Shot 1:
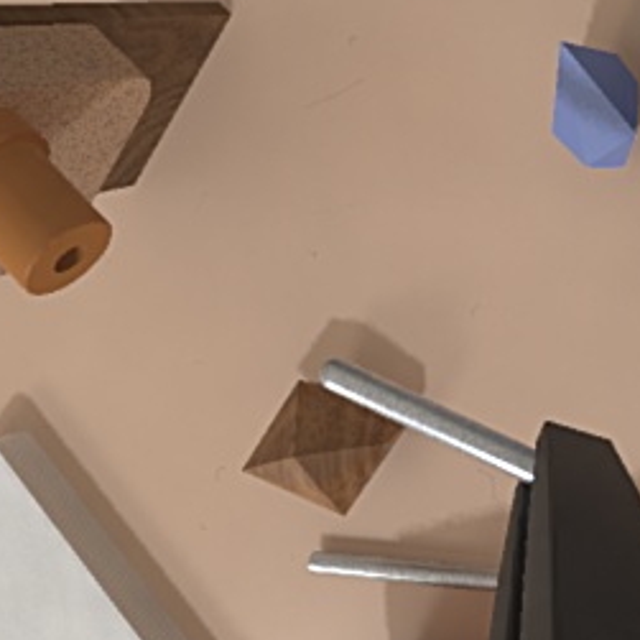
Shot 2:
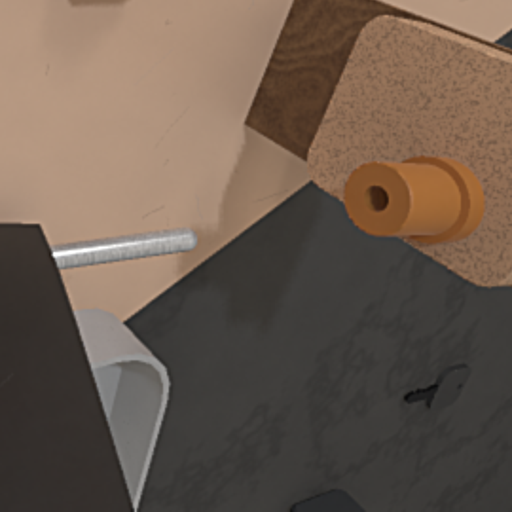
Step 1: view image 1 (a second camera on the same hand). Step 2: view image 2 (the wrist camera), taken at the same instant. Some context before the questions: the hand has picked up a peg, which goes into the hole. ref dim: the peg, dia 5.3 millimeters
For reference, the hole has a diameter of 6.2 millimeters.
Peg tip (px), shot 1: (322, 367)
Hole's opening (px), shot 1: (70, 259)
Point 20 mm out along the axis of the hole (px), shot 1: (146, 341)
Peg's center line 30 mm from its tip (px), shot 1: (491, 447)
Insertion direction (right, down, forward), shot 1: [-0.71, -0.67, 0.22]
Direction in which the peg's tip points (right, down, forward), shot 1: [-0.91, -0.40, 0.13]
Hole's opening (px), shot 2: (376, 198)
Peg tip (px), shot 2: (195, 237)
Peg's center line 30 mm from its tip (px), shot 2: (69, 255)
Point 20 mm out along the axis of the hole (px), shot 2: (322, 197)
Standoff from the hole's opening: 44.5 mm
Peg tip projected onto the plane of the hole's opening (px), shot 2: (322, 234)
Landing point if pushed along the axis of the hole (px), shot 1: (144, 184)
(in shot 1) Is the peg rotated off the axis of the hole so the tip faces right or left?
Left
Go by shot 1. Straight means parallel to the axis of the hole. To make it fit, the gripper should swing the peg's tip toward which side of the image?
Right
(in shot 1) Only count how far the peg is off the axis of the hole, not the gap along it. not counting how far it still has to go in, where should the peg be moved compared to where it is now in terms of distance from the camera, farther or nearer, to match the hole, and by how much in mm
farther, 3.3 mm
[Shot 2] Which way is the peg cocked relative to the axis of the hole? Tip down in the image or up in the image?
Up
